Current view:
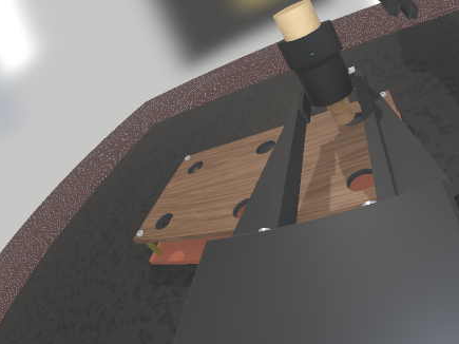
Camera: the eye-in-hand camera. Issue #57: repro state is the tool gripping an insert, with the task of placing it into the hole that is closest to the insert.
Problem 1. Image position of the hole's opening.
(354, 118)

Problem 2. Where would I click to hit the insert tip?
(344, 118)

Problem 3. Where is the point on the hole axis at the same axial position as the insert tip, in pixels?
(353, 114)

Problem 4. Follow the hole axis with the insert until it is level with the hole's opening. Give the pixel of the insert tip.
(346, 122)

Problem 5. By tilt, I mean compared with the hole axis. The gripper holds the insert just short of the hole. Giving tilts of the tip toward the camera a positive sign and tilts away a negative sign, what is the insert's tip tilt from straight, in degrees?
-3°

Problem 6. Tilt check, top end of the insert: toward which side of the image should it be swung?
Right
